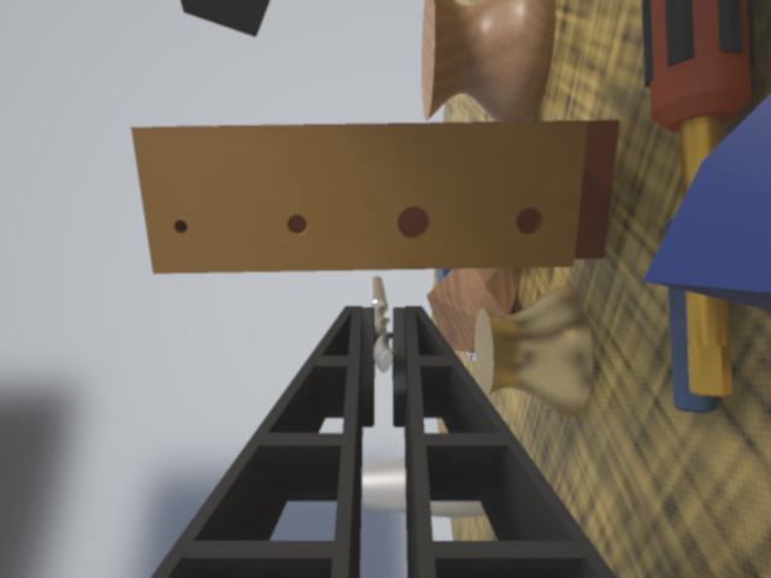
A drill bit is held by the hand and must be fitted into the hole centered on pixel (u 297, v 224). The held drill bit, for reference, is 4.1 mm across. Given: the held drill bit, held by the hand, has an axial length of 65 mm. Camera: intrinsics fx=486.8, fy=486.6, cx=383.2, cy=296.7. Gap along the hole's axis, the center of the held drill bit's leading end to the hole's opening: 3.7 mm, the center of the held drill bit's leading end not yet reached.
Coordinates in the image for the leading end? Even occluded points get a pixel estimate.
[376, 282]

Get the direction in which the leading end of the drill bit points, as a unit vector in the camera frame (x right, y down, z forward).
[-0.04, -0.24, 0.97]

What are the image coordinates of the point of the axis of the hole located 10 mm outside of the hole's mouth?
[291, 229]

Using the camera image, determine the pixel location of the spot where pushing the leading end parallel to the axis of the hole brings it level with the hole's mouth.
[376, 279]

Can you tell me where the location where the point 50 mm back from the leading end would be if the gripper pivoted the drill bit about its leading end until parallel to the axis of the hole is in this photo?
[375, 344]

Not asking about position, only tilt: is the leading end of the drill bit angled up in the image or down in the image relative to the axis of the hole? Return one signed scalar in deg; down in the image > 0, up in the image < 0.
2.5

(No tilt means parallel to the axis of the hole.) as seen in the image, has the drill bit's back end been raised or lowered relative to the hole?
it's been raised.

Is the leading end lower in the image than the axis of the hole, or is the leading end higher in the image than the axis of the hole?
lower

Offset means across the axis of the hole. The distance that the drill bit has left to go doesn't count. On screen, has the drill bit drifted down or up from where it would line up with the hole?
Down

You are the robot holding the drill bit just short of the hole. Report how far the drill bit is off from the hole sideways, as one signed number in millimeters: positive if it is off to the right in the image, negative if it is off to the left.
+23 mm

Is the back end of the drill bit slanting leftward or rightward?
It slants rightward.
